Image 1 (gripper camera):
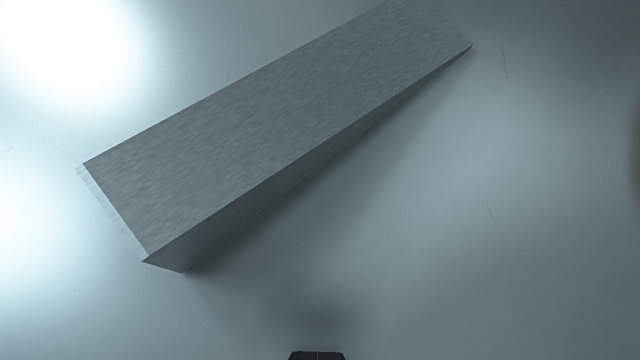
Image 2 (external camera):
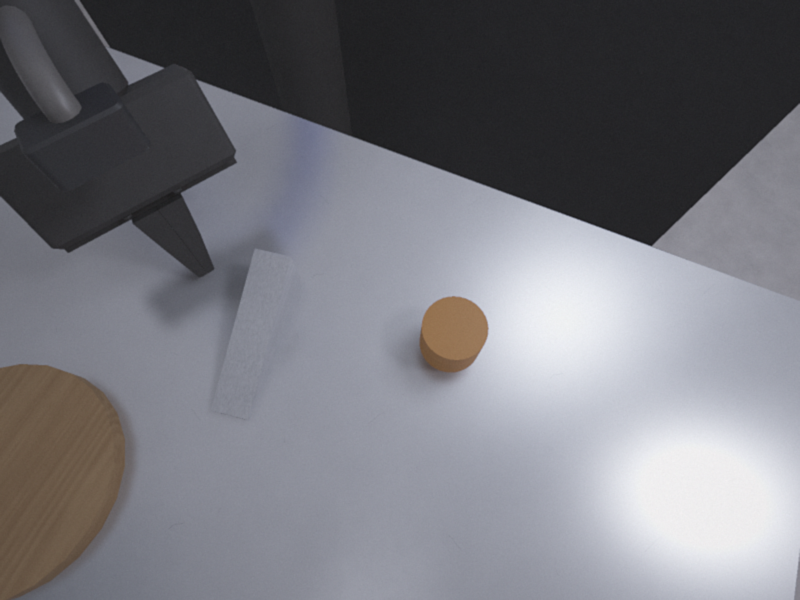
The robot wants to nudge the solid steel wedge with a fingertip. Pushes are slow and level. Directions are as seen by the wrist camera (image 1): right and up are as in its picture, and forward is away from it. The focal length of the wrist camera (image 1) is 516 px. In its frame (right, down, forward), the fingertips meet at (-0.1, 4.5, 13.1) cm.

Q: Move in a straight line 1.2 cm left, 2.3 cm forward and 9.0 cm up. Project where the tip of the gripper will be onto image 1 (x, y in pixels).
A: (277, 31)

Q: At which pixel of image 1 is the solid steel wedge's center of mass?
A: (261, 139)

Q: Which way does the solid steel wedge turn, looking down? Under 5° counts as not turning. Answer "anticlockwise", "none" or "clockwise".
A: anticlockwise
